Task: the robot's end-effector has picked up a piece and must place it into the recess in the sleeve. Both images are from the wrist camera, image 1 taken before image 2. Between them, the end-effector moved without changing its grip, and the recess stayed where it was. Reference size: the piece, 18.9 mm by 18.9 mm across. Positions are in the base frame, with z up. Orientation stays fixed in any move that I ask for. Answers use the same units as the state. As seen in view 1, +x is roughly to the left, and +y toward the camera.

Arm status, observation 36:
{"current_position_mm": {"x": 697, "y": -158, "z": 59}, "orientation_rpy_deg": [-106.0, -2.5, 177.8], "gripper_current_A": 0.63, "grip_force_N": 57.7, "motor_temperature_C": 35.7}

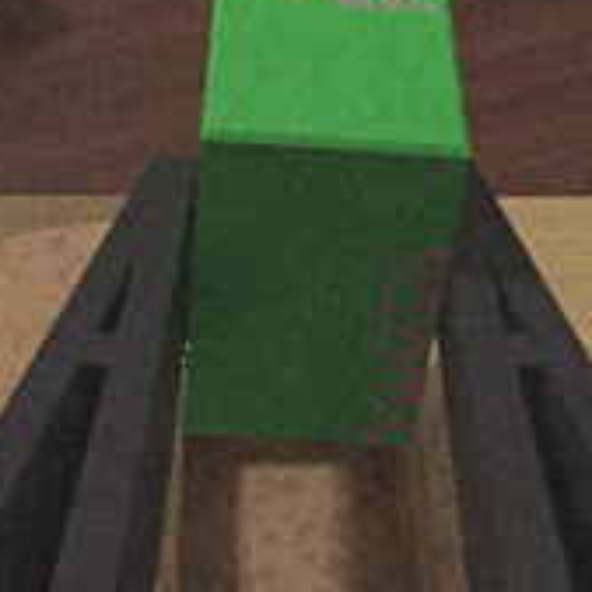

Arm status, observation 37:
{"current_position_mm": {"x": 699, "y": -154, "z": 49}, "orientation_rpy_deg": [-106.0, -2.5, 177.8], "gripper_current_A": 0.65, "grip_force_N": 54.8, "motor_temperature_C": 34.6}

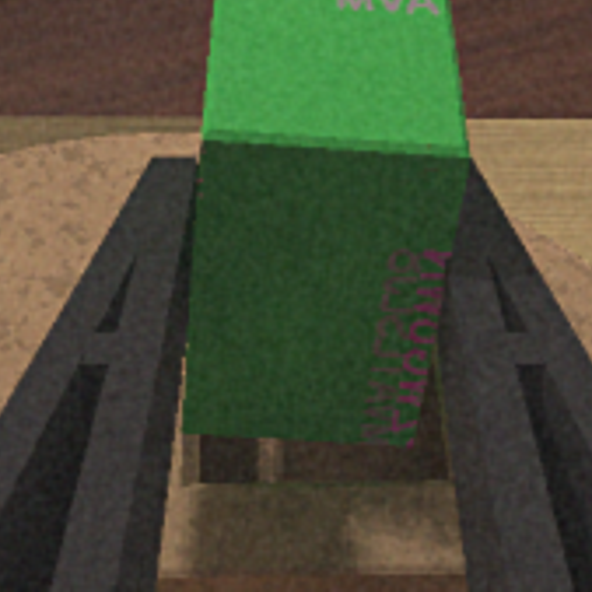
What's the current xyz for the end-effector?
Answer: {"x": 699, "y": -154, "z": 49}
